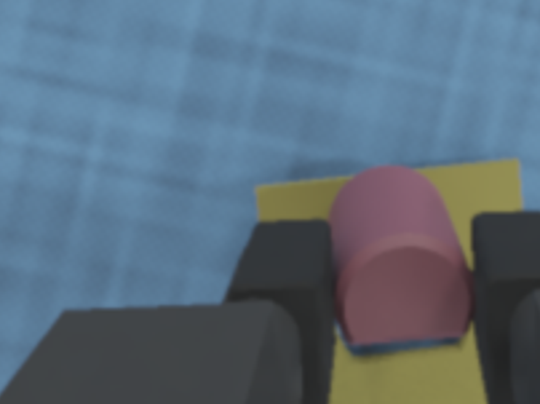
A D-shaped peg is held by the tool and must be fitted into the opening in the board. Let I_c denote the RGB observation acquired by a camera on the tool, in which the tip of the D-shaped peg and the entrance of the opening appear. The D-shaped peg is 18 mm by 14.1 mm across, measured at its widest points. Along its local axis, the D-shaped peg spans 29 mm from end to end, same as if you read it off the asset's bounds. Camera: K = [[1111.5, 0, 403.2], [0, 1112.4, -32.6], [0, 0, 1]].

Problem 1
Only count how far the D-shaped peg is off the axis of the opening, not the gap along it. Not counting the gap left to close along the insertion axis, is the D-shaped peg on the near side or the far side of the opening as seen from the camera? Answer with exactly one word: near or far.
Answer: near
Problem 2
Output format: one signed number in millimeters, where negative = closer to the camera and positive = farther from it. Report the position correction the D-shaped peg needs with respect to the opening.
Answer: 15
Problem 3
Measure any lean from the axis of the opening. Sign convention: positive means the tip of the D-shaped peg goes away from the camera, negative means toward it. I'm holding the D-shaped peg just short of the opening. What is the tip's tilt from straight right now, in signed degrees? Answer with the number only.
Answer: -4
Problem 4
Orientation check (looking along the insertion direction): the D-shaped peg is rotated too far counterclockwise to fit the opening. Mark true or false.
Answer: False
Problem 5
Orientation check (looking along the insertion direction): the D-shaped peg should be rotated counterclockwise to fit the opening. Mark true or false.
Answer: True
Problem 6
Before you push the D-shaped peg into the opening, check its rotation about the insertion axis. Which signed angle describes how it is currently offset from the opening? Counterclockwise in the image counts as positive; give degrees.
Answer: -3°
